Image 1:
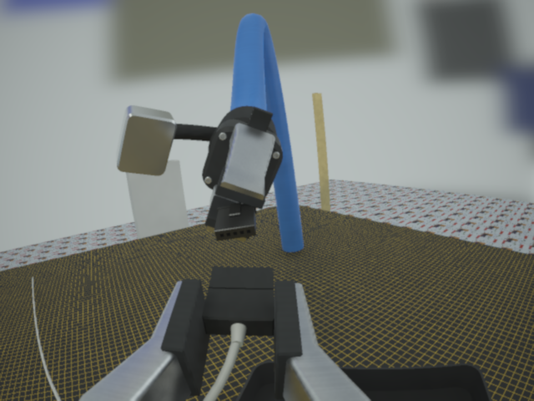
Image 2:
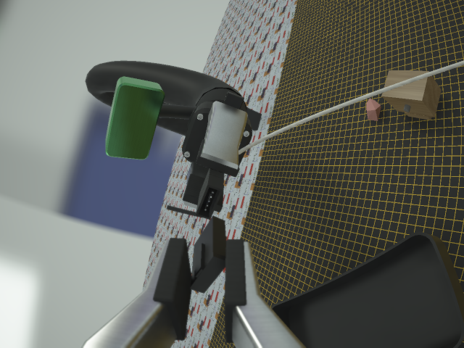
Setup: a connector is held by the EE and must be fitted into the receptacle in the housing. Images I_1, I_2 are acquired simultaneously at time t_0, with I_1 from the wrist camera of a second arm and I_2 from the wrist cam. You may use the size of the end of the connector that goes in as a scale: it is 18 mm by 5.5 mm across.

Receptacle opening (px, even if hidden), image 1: [243, 276]
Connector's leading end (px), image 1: [235, 233]
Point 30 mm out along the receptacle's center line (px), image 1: [248, 231]
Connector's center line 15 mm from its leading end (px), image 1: [236, 218]
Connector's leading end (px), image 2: [208, 232]
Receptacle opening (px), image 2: [208, 203]
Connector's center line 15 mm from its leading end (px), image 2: [208, 258]
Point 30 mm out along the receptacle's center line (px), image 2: [203, 242]
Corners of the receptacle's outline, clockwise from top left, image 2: [209, 187], [220, 190], [208, 217], [198, 214]
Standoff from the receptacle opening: 29 mm
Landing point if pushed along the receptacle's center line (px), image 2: [213, 194]
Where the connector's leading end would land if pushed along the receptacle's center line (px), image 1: [227, 277]

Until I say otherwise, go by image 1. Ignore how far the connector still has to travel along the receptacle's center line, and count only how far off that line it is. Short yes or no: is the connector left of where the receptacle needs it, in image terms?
Yes

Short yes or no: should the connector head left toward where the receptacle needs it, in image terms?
No

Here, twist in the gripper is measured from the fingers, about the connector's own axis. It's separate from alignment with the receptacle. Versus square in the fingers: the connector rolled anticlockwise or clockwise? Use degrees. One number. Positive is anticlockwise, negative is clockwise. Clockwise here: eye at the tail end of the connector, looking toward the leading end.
-29

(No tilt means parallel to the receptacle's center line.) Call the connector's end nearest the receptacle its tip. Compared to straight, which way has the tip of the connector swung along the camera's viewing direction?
Toward the camera

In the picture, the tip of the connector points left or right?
right

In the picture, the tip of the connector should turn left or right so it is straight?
left

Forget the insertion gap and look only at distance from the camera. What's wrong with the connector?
Too far from the camera.

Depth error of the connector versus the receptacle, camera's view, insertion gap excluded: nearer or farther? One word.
farther

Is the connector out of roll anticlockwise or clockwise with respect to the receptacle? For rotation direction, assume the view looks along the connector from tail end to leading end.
Clockwise

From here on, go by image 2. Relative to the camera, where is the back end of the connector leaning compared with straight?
Toward the camera
